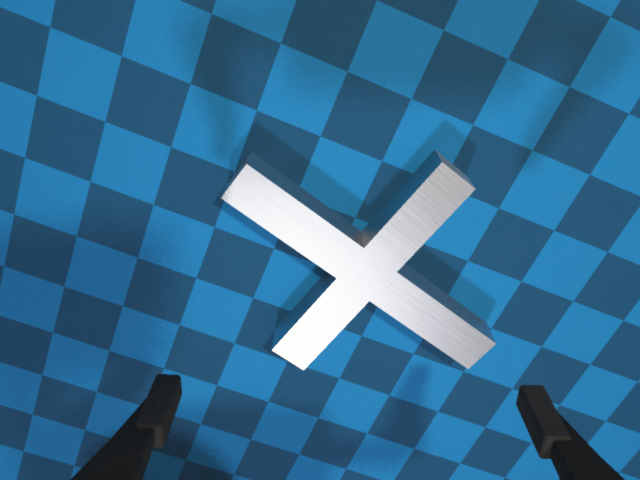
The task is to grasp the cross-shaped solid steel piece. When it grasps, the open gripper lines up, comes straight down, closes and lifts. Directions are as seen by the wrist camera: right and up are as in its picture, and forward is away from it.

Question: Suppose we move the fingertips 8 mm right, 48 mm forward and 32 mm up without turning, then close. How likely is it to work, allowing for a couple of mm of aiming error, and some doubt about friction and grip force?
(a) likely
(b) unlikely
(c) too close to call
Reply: a

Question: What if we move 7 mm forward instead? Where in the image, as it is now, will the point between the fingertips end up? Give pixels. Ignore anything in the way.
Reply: (348, 382)

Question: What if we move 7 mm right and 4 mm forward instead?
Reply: (373, 385)

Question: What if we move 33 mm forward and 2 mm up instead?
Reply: (344, 356)
